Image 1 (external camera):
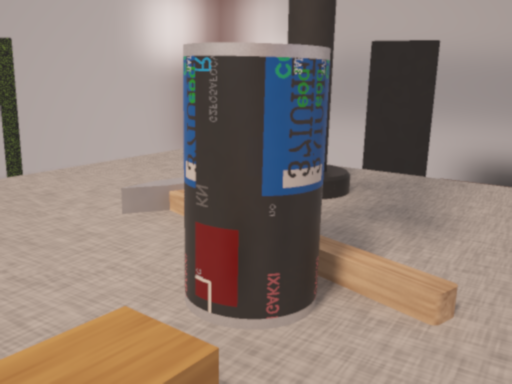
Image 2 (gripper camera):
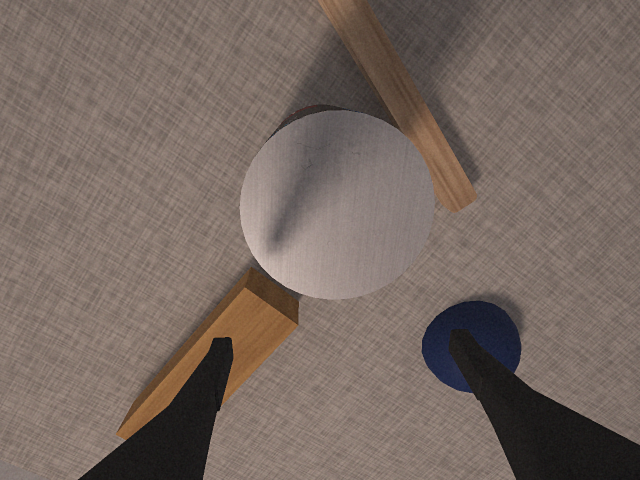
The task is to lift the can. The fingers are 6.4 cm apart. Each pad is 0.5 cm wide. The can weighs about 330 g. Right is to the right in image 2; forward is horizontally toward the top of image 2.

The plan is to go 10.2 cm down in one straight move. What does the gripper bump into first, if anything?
The can
